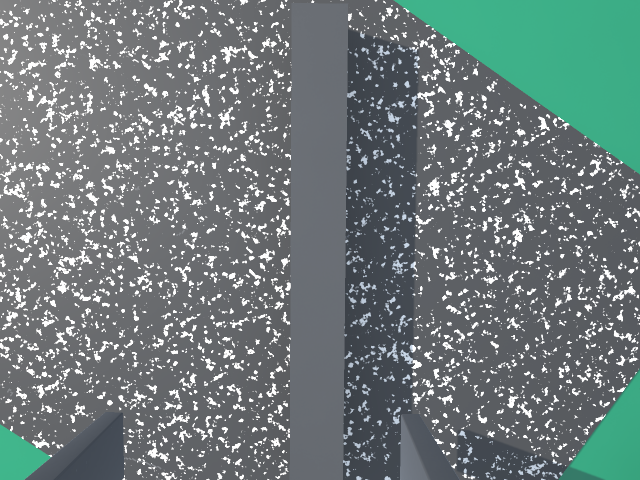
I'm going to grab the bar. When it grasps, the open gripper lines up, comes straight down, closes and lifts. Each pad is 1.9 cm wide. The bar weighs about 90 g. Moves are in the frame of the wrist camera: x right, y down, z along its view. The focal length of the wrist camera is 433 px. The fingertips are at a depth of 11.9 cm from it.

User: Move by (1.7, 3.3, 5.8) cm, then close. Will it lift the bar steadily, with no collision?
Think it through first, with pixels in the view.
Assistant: Open fingertips: (228, 459) and (414, 460)
Their height above the table: 2.6 cm
Way in: clear.
Between the pads: nothing. They close 0.4 cm short of it.
Answer: No
